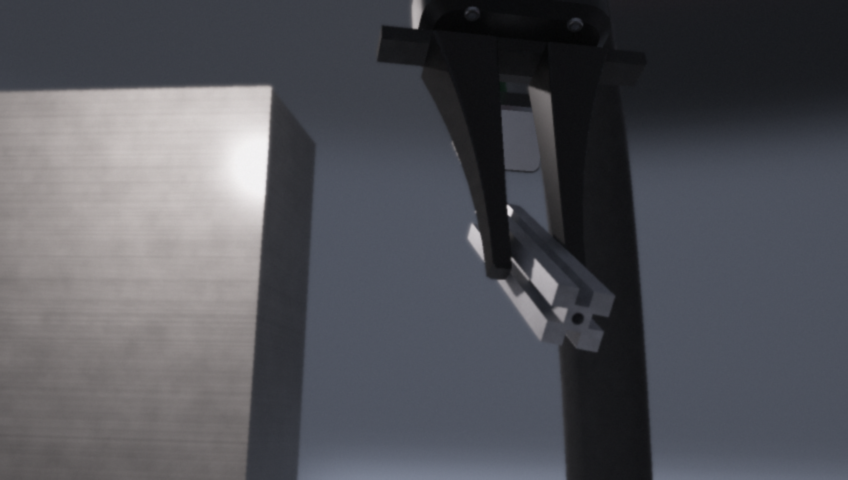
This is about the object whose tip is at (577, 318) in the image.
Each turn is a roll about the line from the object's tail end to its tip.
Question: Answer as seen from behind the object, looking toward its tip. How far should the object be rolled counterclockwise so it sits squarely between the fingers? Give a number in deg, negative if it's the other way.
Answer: -8
